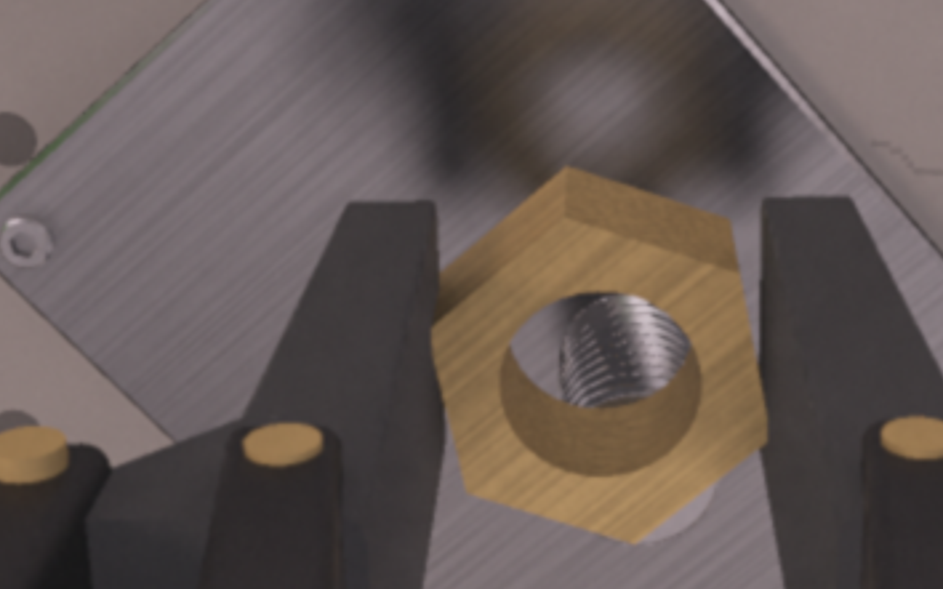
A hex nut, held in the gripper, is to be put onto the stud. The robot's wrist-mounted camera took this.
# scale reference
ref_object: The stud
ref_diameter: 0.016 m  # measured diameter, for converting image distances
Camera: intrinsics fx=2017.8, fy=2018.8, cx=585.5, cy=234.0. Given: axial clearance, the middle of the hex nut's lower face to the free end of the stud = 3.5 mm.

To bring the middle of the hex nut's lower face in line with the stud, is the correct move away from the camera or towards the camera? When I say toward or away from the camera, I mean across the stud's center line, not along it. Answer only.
away
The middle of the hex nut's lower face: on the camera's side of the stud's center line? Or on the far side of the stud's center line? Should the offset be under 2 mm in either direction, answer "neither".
camera's side
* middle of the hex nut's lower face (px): [600, 322]
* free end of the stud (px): [638, 473]
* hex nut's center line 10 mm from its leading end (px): [600, 368]
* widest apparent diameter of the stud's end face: 157 px
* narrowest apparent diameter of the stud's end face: 141 px
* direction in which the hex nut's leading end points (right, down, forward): [0.01, -0.34, 0.94]
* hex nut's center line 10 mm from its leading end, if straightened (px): [601, 368]
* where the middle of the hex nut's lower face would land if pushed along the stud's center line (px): [600, 307]
